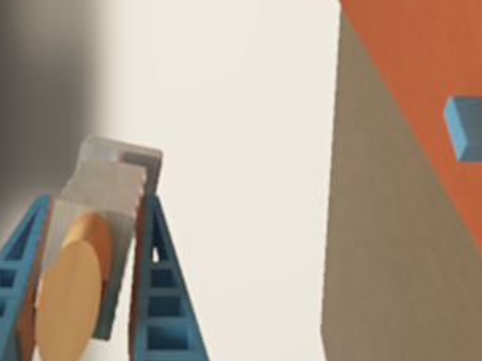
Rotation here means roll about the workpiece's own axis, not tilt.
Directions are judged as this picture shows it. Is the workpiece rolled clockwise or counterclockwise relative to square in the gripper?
clockwise
